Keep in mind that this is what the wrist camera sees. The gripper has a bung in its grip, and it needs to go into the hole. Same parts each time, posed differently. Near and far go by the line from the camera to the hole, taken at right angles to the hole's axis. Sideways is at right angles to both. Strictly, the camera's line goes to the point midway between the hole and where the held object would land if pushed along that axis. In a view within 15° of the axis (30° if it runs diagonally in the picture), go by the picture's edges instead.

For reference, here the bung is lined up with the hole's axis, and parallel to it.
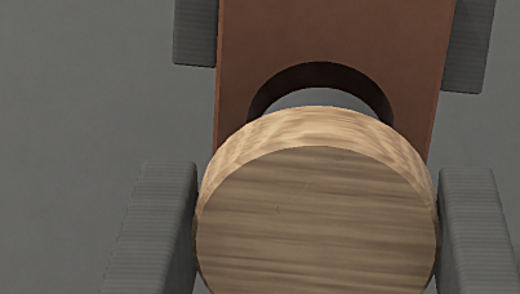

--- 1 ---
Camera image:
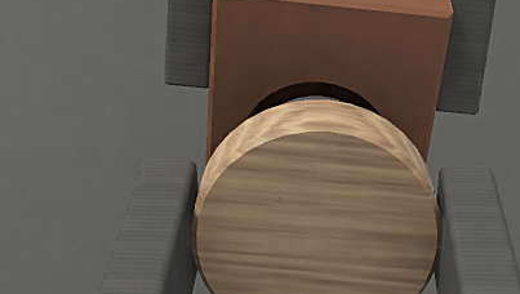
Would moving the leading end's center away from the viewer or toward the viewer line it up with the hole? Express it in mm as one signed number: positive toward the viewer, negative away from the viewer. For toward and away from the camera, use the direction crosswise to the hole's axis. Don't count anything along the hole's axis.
0.1
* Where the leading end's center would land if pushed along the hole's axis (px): (315,150)

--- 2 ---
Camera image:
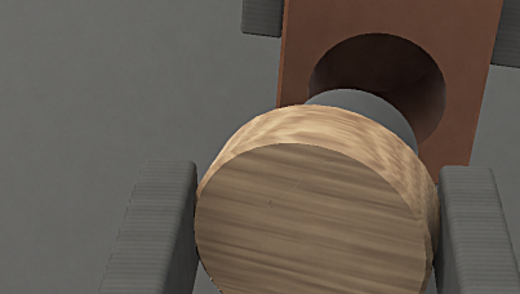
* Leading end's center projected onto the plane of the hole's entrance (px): (356,96)

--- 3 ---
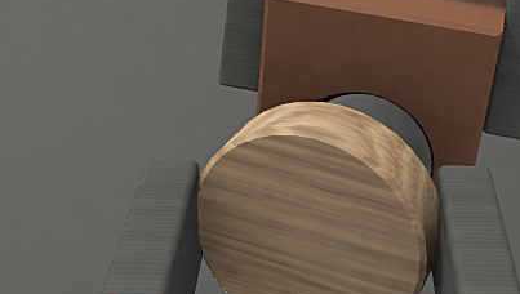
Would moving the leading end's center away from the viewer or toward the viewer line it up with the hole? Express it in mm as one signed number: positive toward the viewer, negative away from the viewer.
-3.1
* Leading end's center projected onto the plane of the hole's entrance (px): (368,151)

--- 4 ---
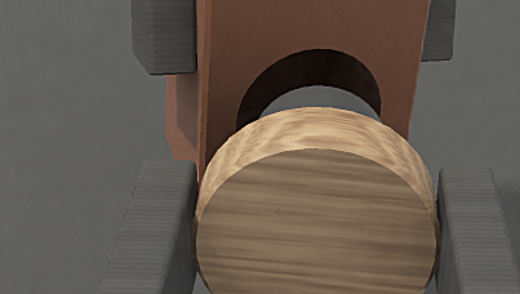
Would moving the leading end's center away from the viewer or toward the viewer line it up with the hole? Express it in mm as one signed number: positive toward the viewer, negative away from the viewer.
3.5
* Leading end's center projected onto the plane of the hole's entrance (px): (312,134)

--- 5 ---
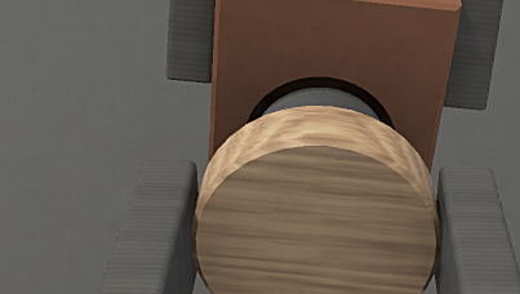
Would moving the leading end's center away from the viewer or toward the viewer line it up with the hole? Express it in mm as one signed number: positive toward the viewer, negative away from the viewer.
0.2
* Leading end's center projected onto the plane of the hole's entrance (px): (319,146)

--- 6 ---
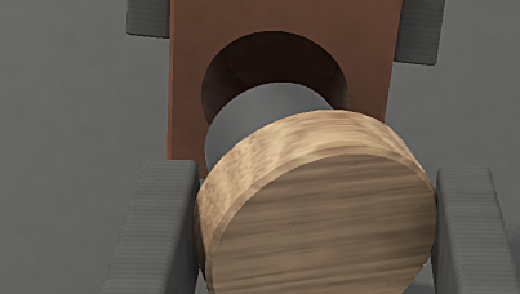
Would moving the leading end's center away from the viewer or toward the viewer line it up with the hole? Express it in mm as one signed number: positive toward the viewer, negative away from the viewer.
3.0
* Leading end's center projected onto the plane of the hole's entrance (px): (274,112)

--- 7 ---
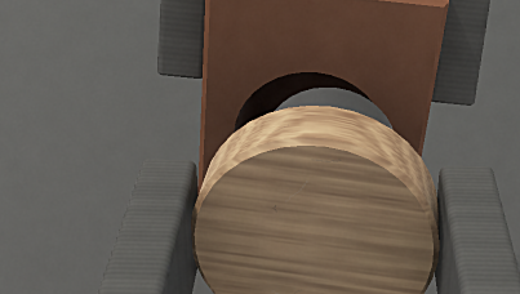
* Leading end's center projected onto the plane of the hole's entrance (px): (329,140)
